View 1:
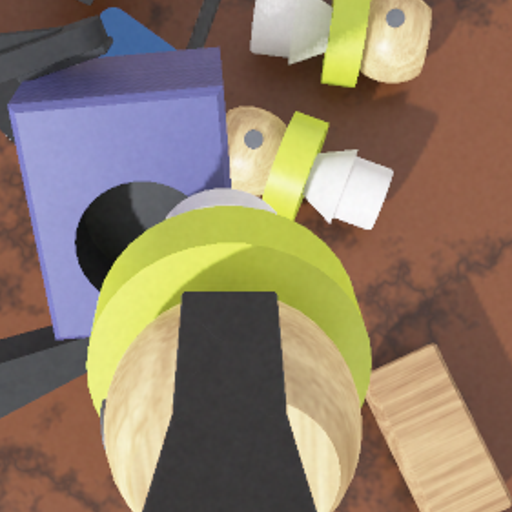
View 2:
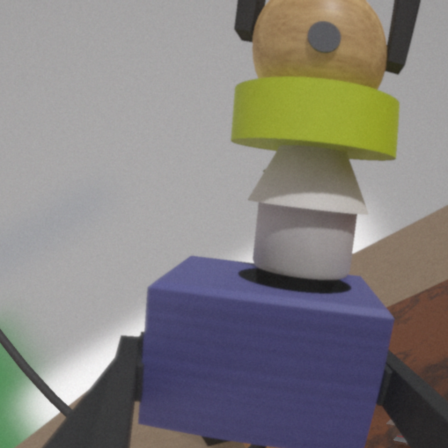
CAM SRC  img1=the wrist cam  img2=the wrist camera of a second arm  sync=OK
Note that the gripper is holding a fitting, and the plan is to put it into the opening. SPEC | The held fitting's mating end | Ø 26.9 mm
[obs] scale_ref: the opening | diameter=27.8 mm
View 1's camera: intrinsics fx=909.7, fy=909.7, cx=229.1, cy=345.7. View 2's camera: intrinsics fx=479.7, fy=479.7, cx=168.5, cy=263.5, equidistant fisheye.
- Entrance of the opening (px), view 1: (144, 247)
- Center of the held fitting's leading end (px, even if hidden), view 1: (222, 249)
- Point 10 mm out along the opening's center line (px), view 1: (142, 268)
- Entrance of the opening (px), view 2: (294, 279)
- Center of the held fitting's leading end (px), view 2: (300, 269)
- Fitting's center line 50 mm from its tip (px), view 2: (317, 85)
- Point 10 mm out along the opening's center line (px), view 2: (300, 238)
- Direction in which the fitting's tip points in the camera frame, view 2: [-0.08, 0.98, 0.18]
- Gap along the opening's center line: 0.1 mm
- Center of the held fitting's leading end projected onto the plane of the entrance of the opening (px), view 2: (300, 269)
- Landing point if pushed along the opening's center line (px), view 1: (222, 249)

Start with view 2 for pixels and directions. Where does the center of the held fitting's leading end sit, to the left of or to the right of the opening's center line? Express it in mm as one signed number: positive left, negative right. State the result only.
-1.1

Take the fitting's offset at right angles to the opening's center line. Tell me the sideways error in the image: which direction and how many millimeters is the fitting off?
Right, 1.1 mm

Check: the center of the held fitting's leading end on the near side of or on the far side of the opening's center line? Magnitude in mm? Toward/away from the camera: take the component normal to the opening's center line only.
Far side, 15.6 mm

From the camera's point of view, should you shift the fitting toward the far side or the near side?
The near side
